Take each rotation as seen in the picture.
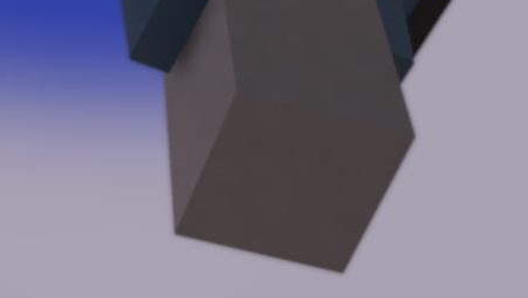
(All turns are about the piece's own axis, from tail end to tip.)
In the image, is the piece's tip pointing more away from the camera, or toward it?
Toward

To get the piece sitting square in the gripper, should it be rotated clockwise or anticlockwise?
Clockwise
